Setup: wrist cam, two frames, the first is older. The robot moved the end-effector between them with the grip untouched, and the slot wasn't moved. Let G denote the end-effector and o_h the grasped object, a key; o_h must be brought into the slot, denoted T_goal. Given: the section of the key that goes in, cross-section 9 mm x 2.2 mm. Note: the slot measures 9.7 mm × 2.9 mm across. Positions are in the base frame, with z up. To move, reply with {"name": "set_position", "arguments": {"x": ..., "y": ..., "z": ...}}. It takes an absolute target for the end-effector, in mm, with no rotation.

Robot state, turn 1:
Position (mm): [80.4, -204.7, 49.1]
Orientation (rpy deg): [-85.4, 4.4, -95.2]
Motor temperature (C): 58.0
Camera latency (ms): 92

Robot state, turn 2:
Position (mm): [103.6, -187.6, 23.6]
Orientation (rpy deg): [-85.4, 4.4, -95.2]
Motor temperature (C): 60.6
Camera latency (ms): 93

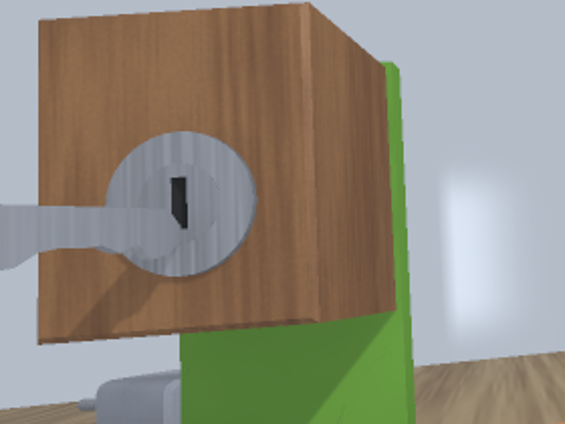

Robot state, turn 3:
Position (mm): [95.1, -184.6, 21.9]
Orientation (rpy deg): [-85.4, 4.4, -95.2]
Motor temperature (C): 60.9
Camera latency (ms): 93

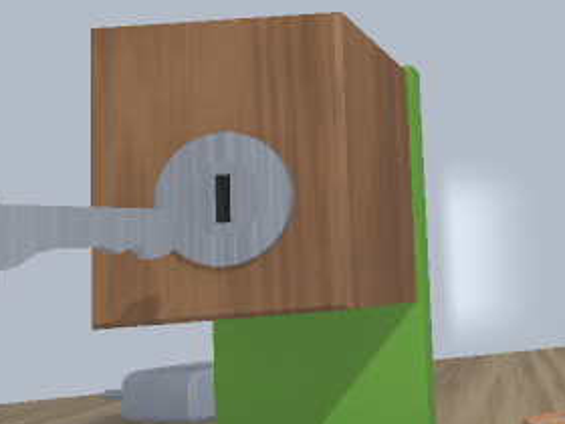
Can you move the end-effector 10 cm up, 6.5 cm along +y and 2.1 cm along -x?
{"name": "set_position", "arguments": {"x": 74.1, "y": -119.6, "z": 121.9}}
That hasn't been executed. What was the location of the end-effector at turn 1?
[80.4, -204.7, 49.1]
